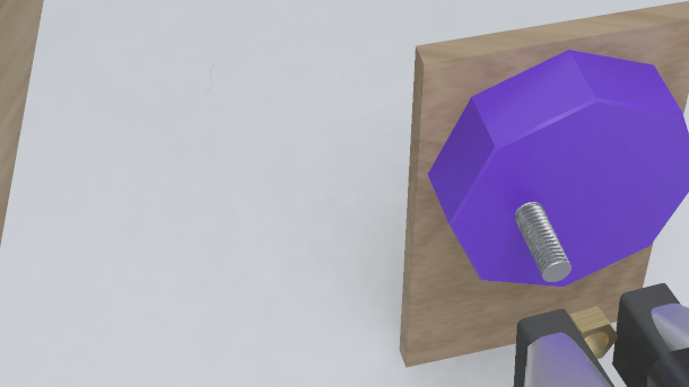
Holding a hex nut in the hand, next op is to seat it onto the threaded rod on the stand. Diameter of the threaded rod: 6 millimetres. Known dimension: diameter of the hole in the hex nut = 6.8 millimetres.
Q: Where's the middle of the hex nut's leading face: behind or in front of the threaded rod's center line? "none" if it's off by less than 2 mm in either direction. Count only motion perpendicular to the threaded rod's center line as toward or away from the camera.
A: none
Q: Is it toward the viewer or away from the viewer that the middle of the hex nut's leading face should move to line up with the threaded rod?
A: Toward
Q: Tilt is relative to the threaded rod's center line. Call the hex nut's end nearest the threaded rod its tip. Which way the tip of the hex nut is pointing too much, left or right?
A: It points too much to the left.
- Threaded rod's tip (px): (557, 272)
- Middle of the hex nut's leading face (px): (579, 325)
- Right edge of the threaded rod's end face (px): (571, 265)
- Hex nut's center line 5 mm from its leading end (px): (592, 344)
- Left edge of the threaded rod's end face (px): (543, 279)
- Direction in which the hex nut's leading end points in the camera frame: [-0.40, -0.69, 0.61]
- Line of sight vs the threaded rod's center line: 54°
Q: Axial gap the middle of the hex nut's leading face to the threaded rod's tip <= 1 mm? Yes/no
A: No
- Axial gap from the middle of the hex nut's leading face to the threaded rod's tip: 12.3 mm
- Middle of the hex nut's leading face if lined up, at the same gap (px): (580, 321)
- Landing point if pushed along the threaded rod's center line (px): (556, 276)
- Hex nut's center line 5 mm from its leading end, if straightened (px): (589, 346)
